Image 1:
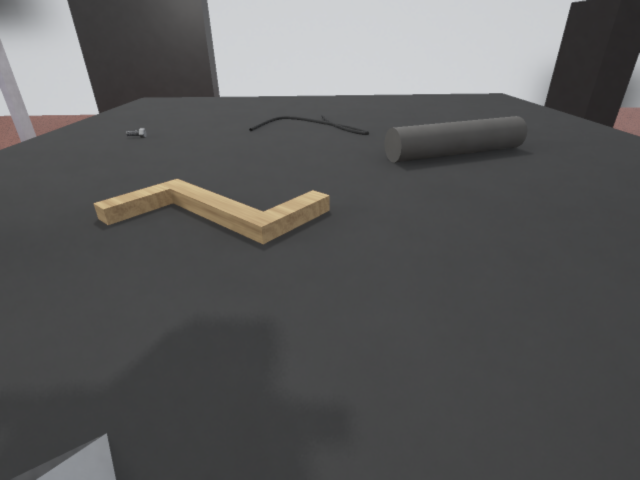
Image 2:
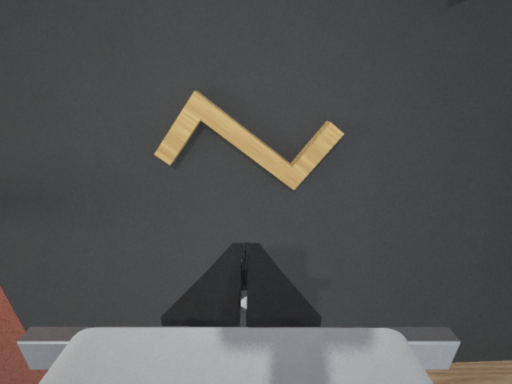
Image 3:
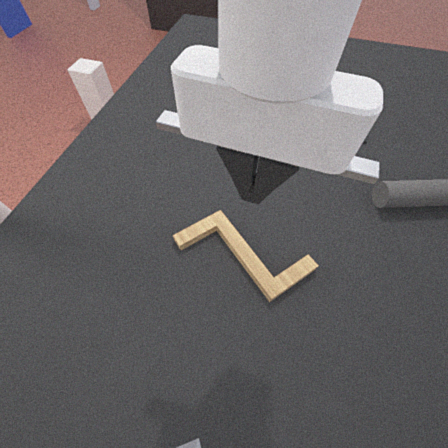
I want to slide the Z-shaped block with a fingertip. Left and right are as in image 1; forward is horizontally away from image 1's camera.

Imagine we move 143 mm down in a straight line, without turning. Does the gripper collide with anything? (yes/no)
no
